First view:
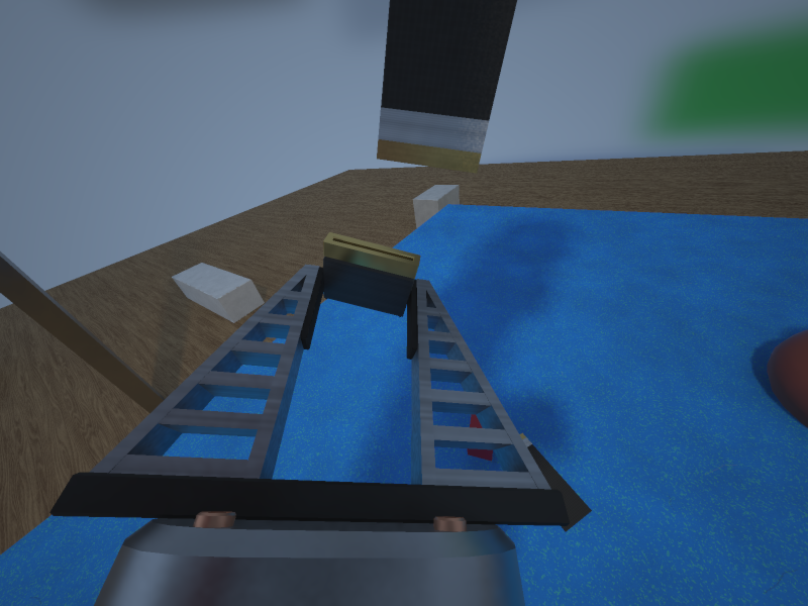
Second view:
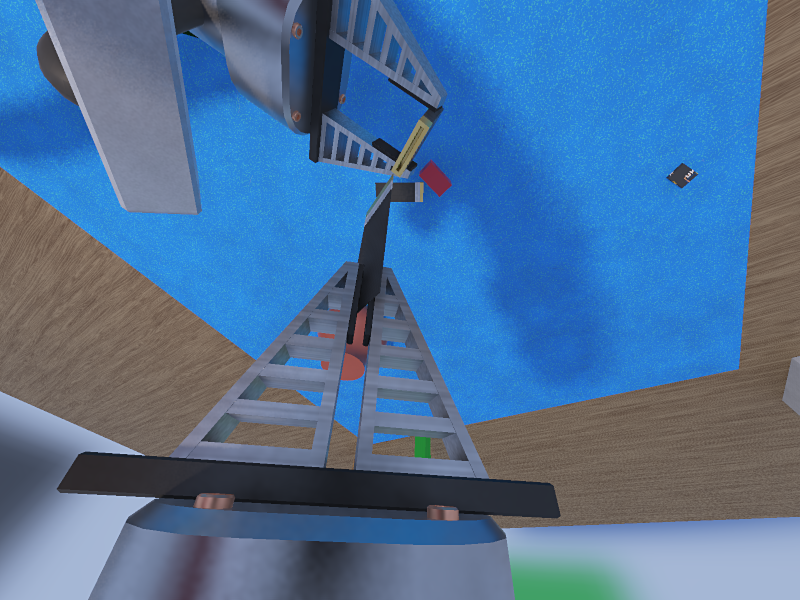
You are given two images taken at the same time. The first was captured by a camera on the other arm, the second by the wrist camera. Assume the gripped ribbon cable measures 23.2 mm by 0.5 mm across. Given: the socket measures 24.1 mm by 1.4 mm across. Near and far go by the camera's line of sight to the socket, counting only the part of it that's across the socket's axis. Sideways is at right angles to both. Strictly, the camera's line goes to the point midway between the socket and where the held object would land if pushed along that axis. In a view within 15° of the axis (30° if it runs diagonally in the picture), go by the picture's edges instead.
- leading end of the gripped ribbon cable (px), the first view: (425, 166)
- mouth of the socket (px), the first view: (373, 248)
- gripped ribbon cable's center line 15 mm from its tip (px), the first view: (438, 85)
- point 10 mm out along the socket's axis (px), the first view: (378, 218)
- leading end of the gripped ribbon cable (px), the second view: (379, 194)
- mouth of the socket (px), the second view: (408, 151)
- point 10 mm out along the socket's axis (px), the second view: (400, 161)
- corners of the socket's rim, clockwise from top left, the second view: (420, 126), (423, 129), (398, 172), (395, 170)
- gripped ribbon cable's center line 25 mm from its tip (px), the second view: (373, 235)
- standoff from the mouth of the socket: 25.6 mm
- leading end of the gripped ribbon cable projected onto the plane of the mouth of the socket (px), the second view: (400, 166)
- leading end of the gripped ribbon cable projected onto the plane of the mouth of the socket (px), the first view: (403, 255)

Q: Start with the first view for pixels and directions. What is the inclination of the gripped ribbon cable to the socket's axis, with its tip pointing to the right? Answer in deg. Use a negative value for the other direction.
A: 4.8

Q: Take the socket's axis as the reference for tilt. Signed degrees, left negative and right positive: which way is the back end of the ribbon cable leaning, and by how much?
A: -4.8°

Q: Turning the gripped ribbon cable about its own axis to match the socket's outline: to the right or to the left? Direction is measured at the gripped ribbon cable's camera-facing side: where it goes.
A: right

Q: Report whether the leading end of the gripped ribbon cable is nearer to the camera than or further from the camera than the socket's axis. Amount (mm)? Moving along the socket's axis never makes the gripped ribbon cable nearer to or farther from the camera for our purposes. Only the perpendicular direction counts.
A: 0.1 mm nearer

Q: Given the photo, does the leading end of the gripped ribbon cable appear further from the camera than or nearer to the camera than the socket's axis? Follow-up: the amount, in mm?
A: 0.1 mm nearer

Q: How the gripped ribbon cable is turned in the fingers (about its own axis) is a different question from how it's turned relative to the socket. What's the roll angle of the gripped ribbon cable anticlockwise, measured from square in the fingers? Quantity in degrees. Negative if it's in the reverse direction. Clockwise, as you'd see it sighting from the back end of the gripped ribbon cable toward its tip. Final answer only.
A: -22.1

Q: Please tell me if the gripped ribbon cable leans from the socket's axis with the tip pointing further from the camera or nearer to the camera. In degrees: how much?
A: 18.1° nearer
